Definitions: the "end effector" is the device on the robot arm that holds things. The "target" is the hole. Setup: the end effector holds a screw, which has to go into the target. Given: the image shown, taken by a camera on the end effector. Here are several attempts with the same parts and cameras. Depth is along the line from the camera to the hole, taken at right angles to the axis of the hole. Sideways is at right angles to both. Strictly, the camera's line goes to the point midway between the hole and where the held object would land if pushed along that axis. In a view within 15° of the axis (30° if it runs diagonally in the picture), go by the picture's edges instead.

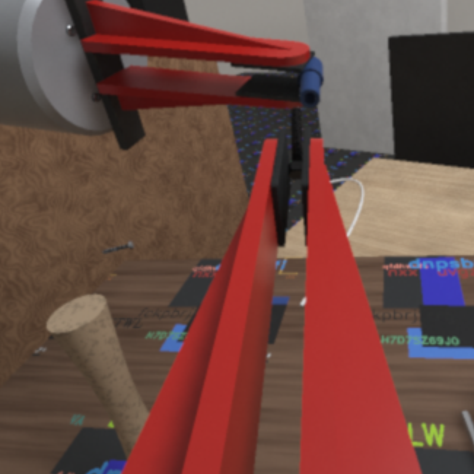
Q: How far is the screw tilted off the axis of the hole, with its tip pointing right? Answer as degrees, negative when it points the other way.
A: -4

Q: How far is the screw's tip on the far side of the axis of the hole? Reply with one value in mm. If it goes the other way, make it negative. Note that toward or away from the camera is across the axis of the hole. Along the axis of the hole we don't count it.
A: -0.7

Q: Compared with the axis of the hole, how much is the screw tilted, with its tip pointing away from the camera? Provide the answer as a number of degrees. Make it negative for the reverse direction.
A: -20
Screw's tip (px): (296, 110)
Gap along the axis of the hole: 13.4 mm

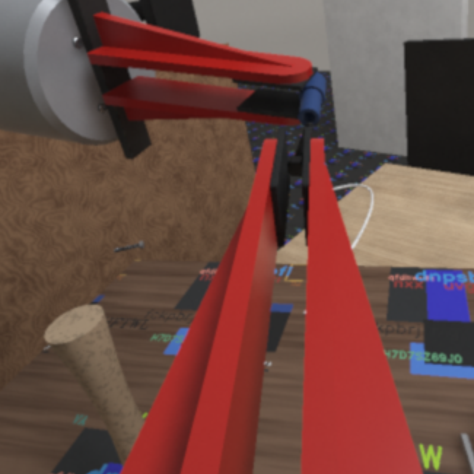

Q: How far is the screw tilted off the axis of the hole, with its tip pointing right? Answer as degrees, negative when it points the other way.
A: 5

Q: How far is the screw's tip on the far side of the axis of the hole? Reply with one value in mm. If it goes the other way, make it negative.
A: 0.9

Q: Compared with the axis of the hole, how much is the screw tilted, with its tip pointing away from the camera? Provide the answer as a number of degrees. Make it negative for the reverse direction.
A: -1
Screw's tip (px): (310, 126)
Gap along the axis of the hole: 5.6 mm

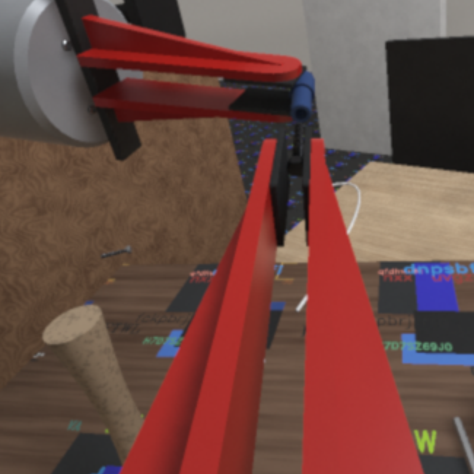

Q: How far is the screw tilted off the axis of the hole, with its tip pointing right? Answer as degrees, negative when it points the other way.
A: 0

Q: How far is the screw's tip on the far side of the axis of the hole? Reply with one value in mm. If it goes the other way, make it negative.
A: 0.0

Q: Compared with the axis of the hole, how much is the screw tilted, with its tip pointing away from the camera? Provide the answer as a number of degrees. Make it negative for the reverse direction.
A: 0
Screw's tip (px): (299, 126)
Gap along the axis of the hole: 11.5 mm

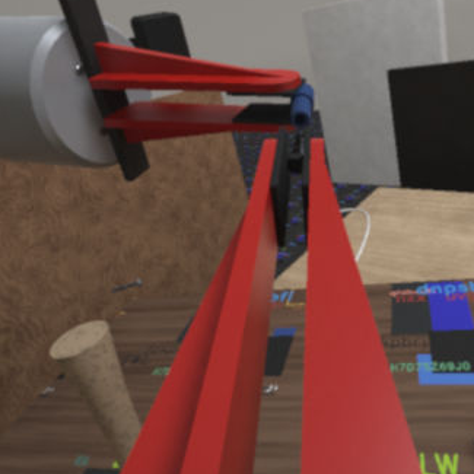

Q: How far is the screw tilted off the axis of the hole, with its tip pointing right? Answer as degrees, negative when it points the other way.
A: 1

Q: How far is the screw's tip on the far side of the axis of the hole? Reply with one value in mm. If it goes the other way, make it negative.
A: 1.1

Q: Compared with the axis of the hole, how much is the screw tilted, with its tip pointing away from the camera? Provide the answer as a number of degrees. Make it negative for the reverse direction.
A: 6
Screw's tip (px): (300, 136)
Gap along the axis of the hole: 15.2 mm

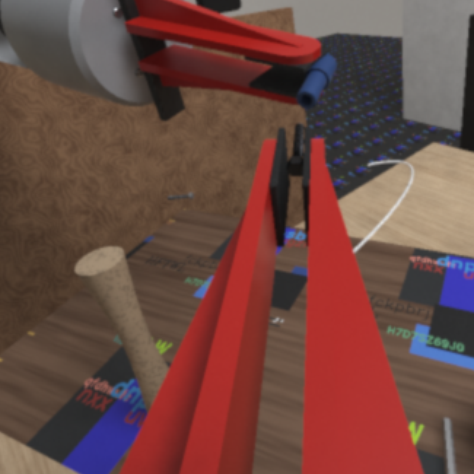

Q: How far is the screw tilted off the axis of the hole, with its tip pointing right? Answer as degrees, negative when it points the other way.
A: -10

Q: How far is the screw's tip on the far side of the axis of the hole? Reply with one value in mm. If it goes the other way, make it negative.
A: 2.6

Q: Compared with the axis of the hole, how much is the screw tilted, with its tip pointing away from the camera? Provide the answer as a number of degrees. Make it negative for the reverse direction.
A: 11
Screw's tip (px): (299, 126)
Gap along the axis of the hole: 15.2 mm

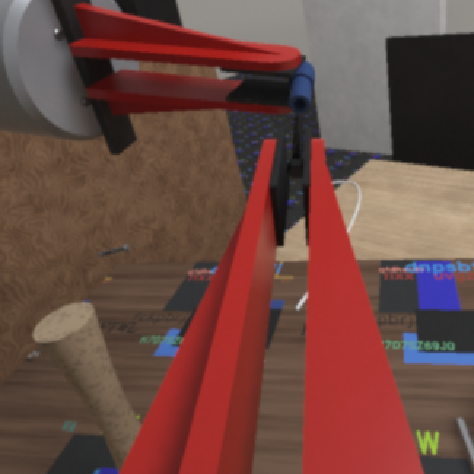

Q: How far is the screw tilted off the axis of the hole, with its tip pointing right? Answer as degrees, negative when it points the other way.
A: -1

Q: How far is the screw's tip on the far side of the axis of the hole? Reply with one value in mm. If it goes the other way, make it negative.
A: 1.9

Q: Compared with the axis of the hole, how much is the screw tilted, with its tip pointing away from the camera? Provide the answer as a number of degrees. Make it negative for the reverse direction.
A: -10
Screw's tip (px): (299, 118)
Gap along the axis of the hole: 8.8 mm

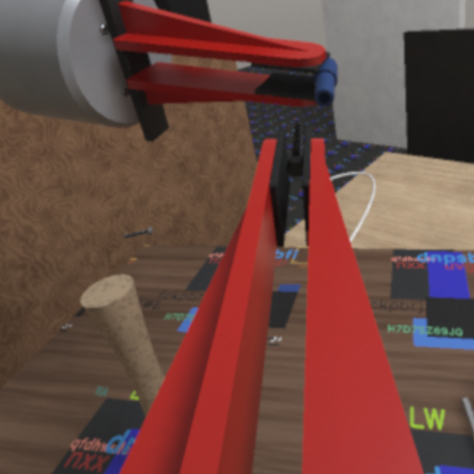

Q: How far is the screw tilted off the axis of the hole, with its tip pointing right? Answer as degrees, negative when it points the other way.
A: -2

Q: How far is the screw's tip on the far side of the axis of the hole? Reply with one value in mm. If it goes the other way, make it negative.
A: 3.1

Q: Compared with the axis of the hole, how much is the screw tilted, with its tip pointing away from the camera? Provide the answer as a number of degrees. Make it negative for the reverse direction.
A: 1
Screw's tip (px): (299, 126)
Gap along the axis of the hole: 22.6 mm

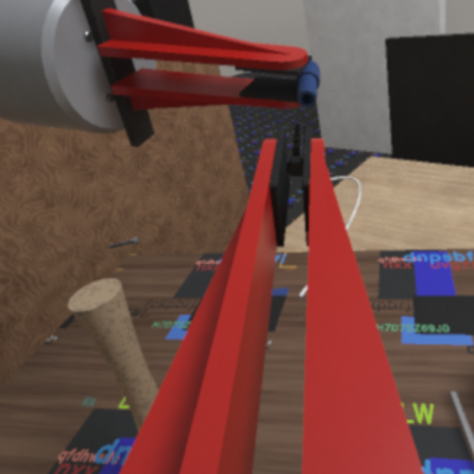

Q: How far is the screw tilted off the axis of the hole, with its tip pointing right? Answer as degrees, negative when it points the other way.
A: 0

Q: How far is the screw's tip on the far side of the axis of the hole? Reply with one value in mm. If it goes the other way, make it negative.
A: -0.2

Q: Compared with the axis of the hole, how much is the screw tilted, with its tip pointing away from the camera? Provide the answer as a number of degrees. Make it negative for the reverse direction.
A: 0
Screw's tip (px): (299, 126)
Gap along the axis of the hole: 27.6 mm
